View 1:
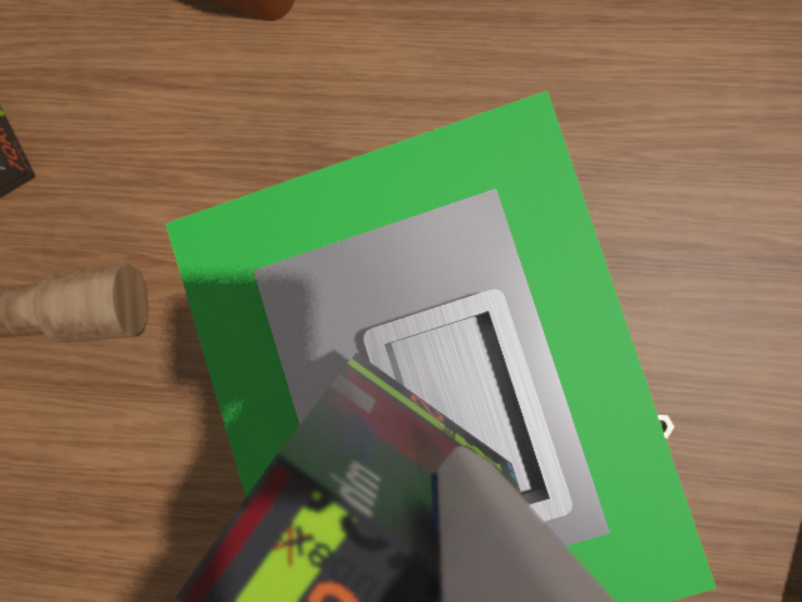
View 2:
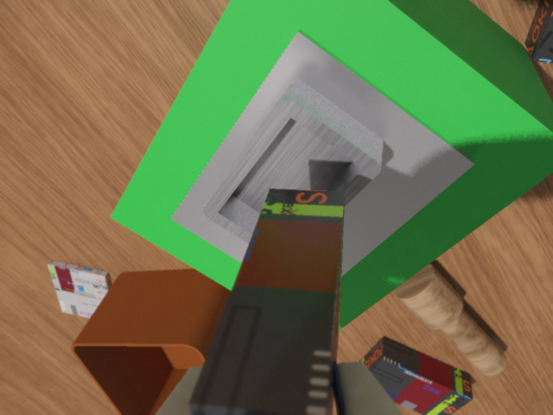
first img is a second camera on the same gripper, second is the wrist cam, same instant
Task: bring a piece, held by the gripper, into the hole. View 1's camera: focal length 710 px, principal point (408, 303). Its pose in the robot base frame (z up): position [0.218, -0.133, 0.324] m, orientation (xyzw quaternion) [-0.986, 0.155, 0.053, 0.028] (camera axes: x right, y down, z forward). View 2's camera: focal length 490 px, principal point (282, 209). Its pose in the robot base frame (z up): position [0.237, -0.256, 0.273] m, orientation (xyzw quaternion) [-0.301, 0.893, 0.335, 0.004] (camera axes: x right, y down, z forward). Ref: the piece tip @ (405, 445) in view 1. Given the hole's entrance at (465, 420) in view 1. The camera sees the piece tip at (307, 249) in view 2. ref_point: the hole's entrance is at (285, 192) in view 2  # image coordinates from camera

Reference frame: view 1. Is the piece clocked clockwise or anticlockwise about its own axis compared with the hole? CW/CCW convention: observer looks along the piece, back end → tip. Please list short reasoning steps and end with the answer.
Across its tip, its midline runs from (331, 392) to (479, 498)
Matched to the hole, that would run from (377, 359) to (434, 529)
So it's rolled about 36° anticlockwise
Final answer: anticlockwise

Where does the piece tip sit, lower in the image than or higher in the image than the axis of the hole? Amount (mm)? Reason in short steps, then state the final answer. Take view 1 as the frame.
Tip at (405, 445), hole at (465, 420)
Gap along the axis ≈ 19.6 mm
Pushed straight in, it lands at (414, 434)
Its miss has a component of 14.8 px toward the bottom of the picture
Scale that way ≈ 3.72 px/mm
Offset = 14.8 / 3.72 = 4.0 mm
Final answer: lower, 4.0 mm

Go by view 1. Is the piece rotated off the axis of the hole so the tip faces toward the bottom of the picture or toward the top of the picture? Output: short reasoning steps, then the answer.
Tip at (405, 445)
50 mm back along its center line: (391, 527)
If it were straight, that would be at (372, 491)
The difference has a component of 36.5 px toward the bottom of the picture
At about 5.81 px/mm, that's 36.5 / 5.81 = 6.3 mm
Its back end leans asin(6.3 / 50) = 7° that way, so its tip points toward the top of the picture
Final answer: up

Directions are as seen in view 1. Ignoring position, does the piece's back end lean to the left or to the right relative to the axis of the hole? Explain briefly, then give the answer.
Tip at (405, 445)
50 mm back along its center line: (391, 527)
If it were straight, that would be at (372, 491)
The difference has a component of 18.6 px to the right
At about 5.68 px/mm, that's 18.6 / 5.68 = 3.3 mm
Its back end leans asin(3.3 / 50) = 4° that way, so its tip points to the left
Final answer: right
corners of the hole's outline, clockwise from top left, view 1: (384, 344), (488, 310), (550, 498), (442, 530)
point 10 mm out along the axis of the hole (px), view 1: (464, 424)
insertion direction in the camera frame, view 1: [0.11, 0.04, 0.99]
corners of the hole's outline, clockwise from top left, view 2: (290, 117), (363, 168), (280, 252), (217, 212)
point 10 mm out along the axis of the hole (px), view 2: (279, 208)
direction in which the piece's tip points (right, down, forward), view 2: [0.15, -0.49, 0.86]
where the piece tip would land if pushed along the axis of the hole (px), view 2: (316, 214)
